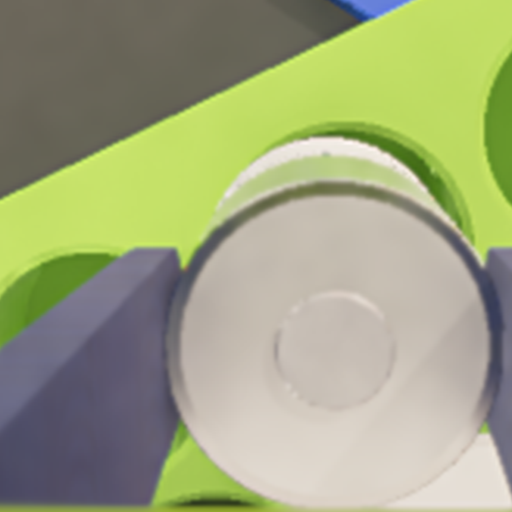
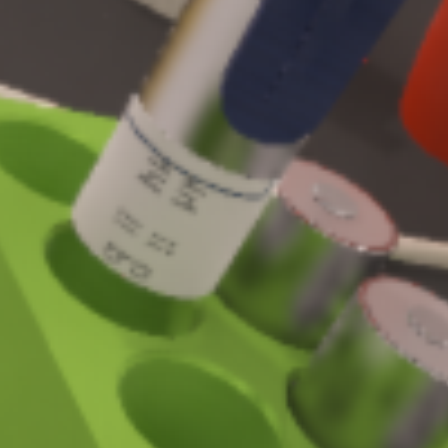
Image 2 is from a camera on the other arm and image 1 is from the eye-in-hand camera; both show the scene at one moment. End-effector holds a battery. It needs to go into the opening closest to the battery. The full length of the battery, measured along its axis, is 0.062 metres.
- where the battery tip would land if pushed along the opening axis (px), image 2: [123, 283]
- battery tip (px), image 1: [326, 258]
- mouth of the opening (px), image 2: [124, 276]
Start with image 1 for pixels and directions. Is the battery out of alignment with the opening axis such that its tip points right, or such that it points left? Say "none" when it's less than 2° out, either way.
none
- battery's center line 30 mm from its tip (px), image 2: [214, 126]
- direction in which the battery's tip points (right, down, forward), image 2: [-0.42, 0.79, 0.44]
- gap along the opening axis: 10 mm
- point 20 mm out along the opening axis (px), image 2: [167, 200]
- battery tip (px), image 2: [144, 245]
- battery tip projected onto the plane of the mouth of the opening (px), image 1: [326, 249]
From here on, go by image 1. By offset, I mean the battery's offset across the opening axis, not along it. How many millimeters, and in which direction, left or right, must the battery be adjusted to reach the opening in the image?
3 mm, right
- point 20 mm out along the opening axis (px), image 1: [347, 269]
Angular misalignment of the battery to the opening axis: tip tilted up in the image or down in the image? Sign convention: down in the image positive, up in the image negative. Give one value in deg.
-1
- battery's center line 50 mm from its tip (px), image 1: [332, 327]
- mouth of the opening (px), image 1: [345, 250]
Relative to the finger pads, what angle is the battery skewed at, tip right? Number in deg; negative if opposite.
-1
